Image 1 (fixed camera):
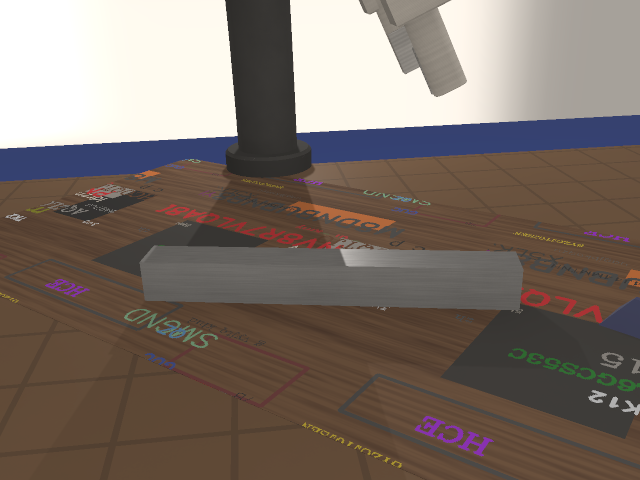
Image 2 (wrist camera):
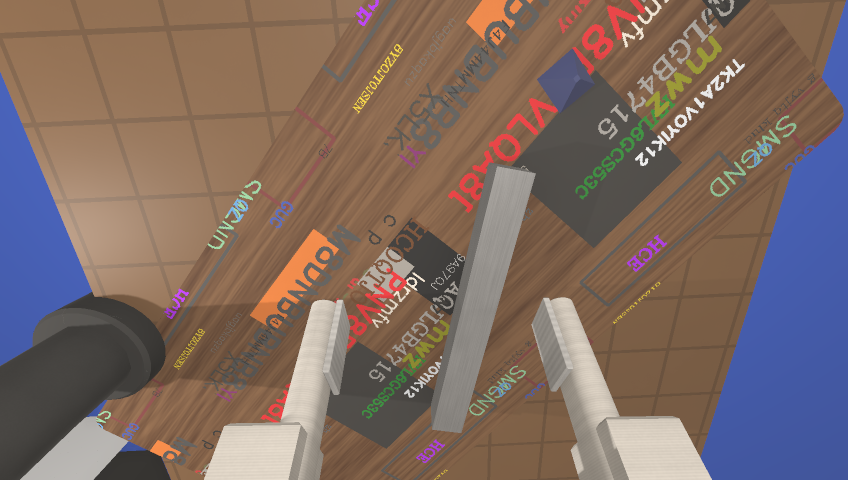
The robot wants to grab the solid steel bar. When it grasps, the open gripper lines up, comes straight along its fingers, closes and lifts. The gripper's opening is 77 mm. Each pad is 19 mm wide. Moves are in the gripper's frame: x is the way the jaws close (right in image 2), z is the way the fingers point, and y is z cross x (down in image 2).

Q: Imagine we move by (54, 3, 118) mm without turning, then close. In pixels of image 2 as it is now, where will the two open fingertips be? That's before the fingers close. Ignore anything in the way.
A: (455, 164) and (568, 164)

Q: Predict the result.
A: It swings in the fingers, since they grip too far from its center of mass.

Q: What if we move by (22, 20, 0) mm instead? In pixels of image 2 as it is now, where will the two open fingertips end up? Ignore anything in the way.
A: (403, 337) and (573, 335)

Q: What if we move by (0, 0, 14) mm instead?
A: (351, 286) and (528, 284)

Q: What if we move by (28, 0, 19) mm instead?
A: (415, 276) and (585, 274)

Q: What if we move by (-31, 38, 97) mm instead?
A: (330, 225) and (441, 225)
